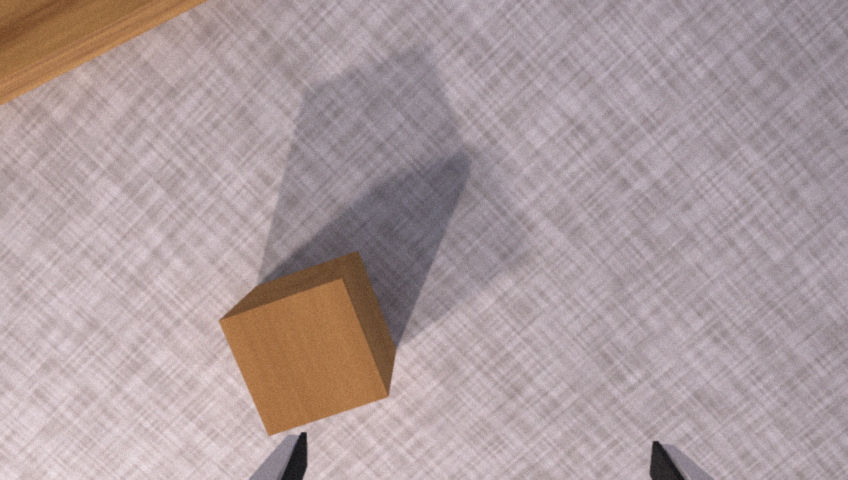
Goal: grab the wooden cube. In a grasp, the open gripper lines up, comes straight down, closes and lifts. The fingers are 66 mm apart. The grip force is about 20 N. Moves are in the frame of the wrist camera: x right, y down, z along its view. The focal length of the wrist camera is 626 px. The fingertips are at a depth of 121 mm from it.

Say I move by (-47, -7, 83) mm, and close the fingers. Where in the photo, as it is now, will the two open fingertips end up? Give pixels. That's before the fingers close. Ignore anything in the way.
(211, 342) and (413, 347)

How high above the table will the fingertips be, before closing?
24 mm

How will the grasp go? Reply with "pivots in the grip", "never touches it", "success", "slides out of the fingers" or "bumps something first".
success
